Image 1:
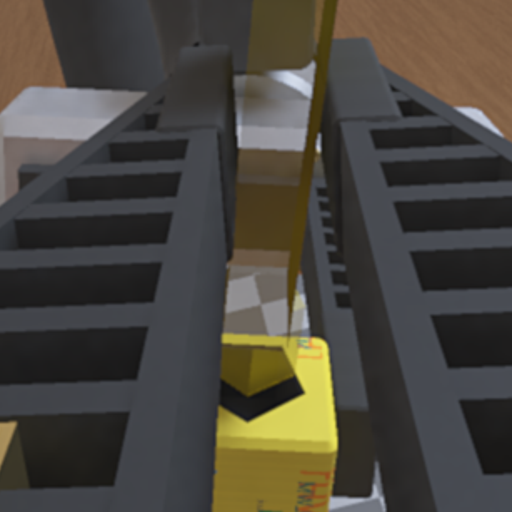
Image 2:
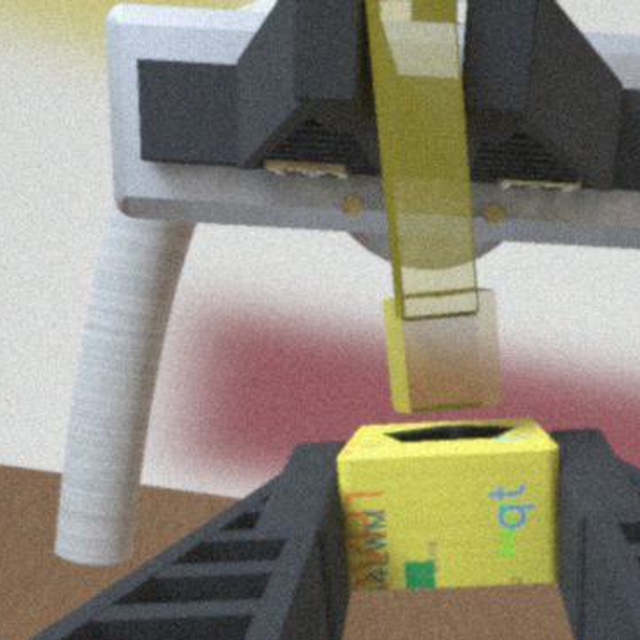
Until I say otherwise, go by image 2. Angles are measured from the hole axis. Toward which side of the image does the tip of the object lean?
Right
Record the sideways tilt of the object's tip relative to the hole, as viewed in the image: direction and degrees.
Right, 2.3°
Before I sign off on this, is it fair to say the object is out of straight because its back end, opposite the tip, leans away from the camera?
Yes
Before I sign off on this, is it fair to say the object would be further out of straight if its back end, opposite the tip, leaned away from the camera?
Yes
